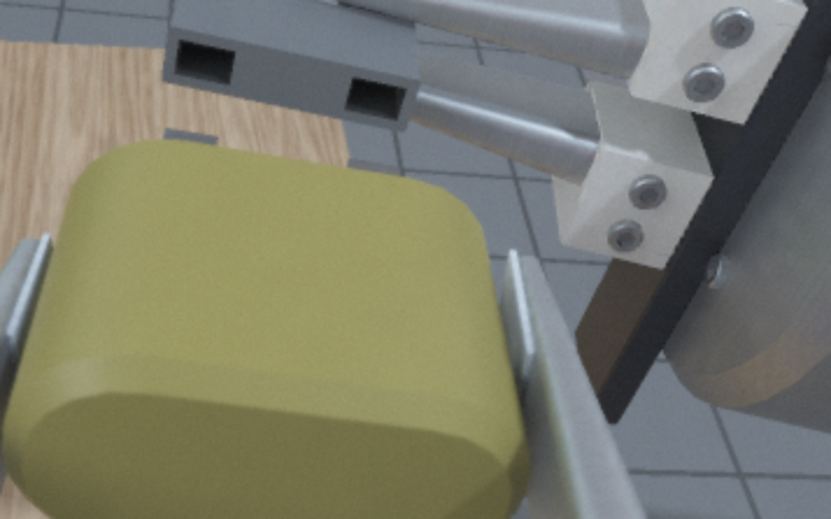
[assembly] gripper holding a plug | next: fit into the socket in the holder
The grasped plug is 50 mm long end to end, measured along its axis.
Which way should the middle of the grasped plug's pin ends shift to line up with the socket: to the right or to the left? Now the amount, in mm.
0 mm
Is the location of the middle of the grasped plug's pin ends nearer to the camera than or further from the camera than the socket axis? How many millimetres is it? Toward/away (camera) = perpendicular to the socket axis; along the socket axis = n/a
4 mm further
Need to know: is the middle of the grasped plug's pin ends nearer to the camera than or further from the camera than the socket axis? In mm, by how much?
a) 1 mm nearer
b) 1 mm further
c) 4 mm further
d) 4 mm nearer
c
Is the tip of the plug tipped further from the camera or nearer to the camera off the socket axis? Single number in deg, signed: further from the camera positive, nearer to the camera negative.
-1.2
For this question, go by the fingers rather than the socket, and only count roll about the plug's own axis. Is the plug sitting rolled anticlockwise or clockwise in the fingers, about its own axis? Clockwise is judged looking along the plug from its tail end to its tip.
Clockwise
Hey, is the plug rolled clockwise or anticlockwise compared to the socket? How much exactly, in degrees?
0.9 degrees anticlockwise
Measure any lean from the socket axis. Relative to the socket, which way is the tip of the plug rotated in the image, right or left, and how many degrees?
Left, 2.3 degrees
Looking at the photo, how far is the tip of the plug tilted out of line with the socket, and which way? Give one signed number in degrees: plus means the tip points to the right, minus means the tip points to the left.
-2.3°
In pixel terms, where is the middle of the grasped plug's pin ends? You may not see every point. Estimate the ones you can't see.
(281, 159)
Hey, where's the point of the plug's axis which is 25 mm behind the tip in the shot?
(277, 295)
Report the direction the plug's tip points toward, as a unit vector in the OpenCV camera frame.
[-0.02, -0.67, 0.74]
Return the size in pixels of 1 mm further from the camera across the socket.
7.1
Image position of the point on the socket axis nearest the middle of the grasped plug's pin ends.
(286, 128)
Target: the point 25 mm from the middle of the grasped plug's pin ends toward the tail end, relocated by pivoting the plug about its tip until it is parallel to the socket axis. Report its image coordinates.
(268, 290)
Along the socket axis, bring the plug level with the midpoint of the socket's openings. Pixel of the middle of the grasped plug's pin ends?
(286, 110)
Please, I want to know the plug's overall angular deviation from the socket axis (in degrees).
2.6
